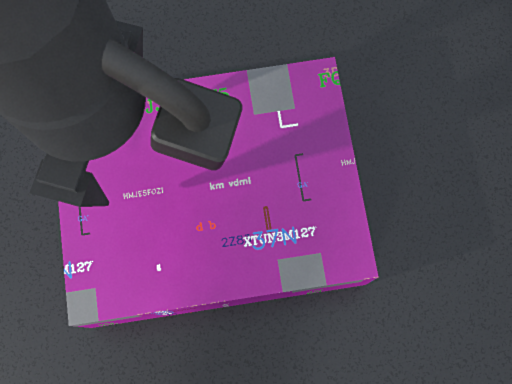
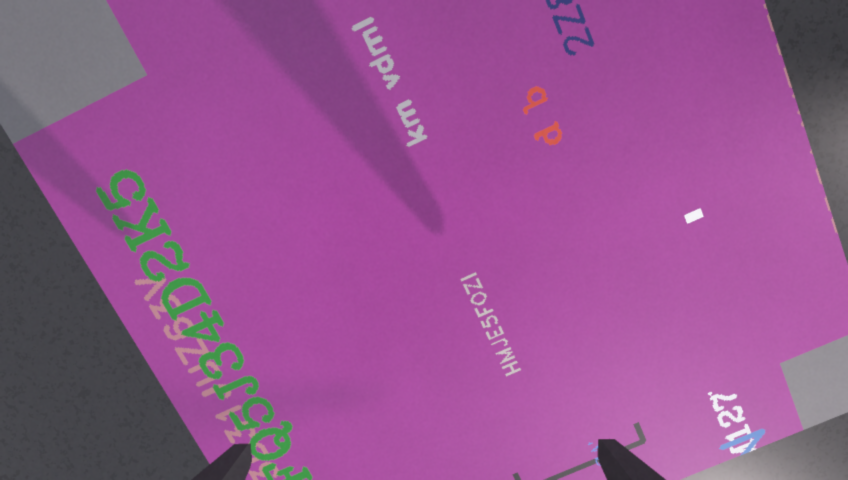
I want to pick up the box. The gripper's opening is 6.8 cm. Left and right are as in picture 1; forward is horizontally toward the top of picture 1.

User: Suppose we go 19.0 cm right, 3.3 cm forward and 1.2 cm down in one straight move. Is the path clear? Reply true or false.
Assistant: true
